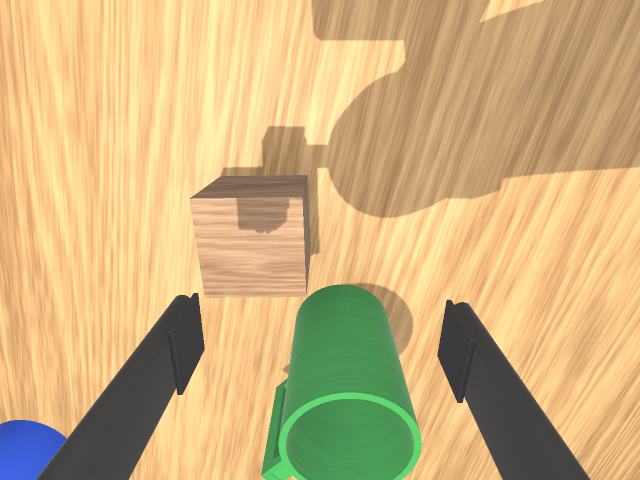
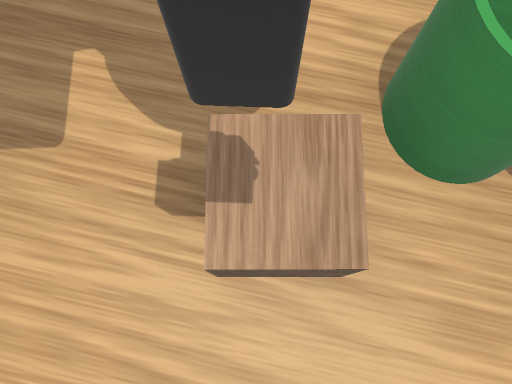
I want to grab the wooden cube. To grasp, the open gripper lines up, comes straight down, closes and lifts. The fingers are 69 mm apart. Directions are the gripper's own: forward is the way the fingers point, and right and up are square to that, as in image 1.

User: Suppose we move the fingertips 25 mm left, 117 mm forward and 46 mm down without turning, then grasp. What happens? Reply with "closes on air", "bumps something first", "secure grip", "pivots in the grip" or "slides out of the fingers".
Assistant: bumps something first

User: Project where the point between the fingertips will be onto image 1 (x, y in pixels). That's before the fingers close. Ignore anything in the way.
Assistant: (283, 277)

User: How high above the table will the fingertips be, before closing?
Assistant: 20 mm

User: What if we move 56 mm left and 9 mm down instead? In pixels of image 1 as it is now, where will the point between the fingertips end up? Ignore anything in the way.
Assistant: (132, 346)

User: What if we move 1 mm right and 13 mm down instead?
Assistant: (322, 361)

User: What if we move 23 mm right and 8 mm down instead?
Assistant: (396, 350)
